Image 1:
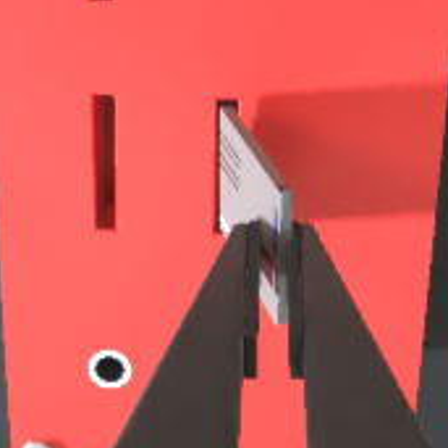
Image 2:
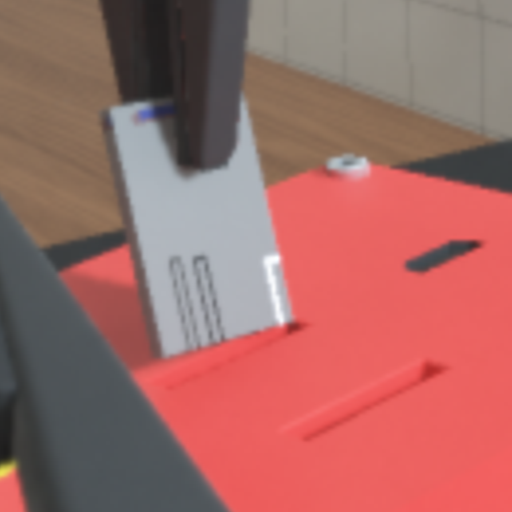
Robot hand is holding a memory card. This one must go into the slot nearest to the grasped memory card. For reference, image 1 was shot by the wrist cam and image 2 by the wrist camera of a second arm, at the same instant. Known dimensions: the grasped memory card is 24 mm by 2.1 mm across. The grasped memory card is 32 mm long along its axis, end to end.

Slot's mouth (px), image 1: (226, 168)
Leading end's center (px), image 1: (225, 168)
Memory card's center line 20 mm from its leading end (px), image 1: (260, 223)
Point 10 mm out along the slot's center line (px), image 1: (224, 189)
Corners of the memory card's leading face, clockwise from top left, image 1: (220, 107), (231, 105), (231, 226), (220, 227)
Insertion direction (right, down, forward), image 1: [0.01, -0.40, 0.92]
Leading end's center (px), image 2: (224, 340)
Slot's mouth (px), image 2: (229, 352)
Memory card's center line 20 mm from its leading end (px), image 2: (191, 187)
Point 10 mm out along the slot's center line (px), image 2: (225, 280)
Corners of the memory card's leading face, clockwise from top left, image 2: (152, 359), (281, 322), (293, 321), (164, 358)
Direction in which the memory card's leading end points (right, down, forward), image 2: [0.21, 0.98, -0.03]
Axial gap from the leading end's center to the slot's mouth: 1.9 mm
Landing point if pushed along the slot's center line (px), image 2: (225, 354)
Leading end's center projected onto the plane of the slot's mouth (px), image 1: (226, 164)

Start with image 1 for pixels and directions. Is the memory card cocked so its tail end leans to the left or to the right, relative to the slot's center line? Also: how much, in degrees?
Right, 20°

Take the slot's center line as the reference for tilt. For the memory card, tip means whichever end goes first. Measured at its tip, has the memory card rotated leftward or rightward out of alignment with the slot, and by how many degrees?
Leftward, 20°

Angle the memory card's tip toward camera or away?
away

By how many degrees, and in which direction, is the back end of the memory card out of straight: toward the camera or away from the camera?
5°, away from the camera

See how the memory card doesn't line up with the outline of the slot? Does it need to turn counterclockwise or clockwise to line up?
clockwise

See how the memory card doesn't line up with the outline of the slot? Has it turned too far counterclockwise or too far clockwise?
counterclockwise

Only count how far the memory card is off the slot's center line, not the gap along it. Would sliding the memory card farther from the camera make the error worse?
No

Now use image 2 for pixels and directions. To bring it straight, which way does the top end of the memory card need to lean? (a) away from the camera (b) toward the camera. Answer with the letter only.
b

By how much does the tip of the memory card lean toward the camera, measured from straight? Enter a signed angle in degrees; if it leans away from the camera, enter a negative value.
18°

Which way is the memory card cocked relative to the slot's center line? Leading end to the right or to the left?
Right

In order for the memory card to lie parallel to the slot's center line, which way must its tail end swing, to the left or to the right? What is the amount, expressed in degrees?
Right, 9°
